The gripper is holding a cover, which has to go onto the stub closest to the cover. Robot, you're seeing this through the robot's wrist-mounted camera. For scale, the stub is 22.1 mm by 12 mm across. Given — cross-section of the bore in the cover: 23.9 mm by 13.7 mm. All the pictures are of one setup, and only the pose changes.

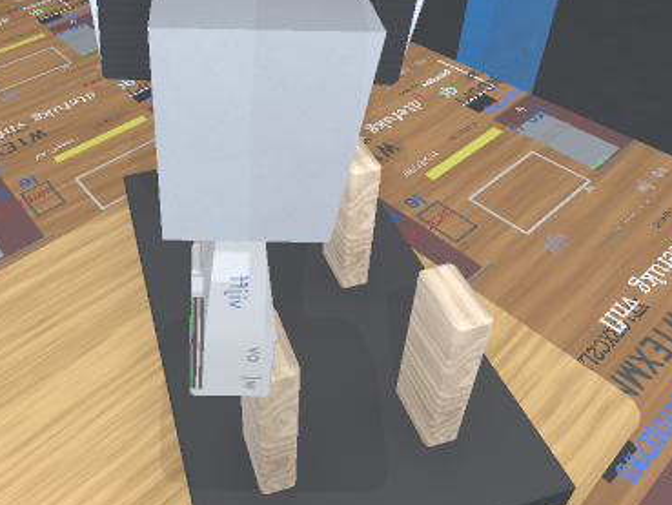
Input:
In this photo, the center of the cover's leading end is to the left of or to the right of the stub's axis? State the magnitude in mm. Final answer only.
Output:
10.7 mm left

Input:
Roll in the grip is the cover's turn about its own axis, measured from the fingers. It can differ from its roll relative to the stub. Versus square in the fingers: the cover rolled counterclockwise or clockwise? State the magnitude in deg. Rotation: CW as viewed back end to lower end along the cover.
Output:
0°

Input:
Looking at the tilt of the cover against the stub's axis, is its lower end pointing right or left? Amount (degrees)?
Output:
5° left
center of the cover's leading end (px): (227, 343)
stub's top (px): (267, 339)
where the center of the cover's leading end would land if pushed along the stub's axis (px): (228, 362)

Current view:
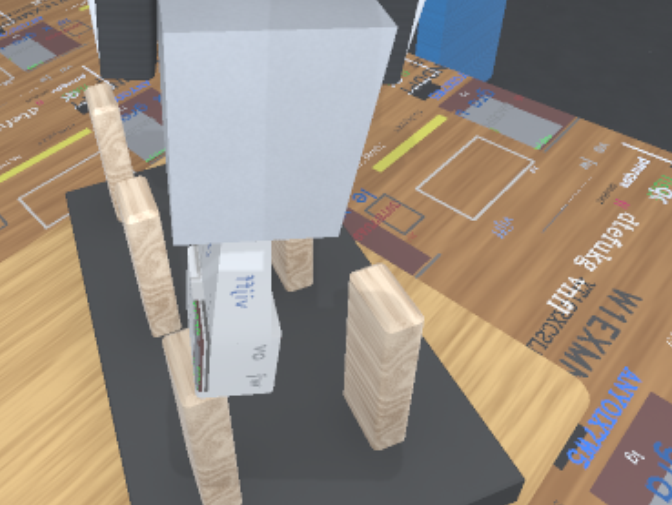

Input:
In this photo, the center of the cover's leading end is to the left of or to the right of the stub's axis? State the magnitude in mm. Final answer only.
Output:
9.7 mm right

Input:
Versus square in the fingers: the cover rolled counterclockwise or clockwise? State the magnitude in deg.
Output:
6° counterclockwise

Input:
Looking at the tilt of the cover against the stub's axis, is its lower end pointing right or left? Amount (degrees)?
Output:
7° left
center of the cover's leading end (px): (227, 343)
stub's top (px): (191, 359)
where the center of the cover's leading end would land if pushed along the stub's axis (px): (228, 353)
